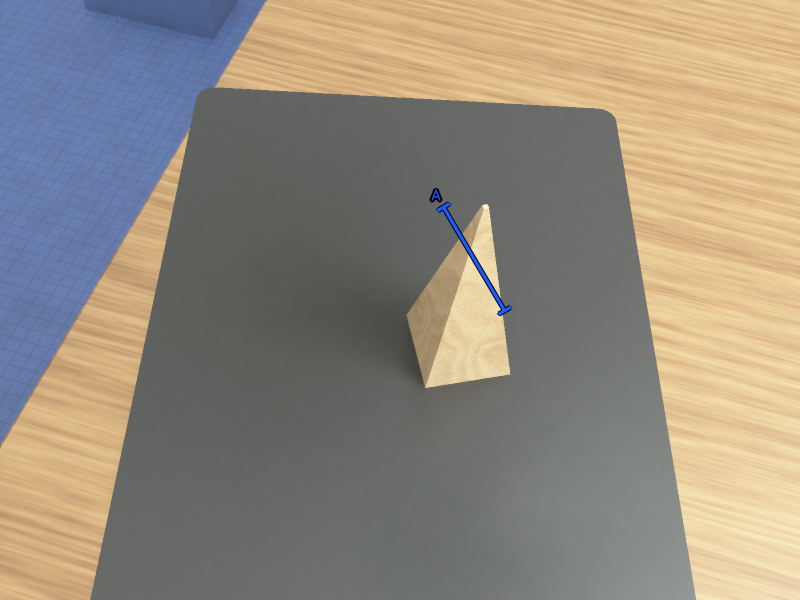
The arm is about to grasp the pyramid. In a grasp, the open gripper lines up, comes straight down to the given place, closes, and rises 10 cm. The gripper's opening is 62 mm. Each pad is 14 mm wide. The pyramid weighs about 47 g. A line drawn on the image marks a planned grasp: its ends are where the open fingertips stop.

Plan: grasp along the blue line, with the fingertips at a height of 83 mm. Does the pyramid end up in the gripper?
Yes
